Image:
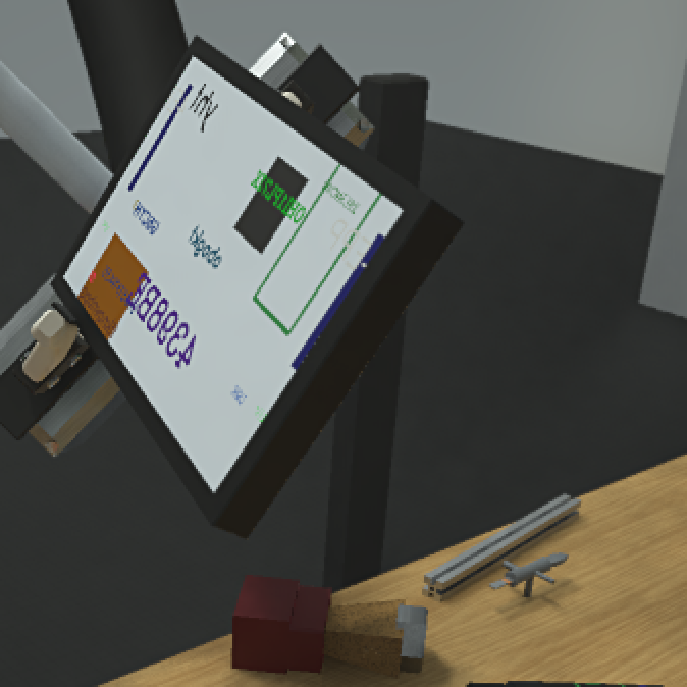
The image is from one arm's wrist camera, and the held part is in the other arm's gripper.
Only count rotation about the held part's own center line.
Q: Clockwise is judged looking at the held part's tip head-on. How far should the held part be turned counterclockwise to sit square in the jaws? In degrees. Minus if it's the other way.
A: -14.9
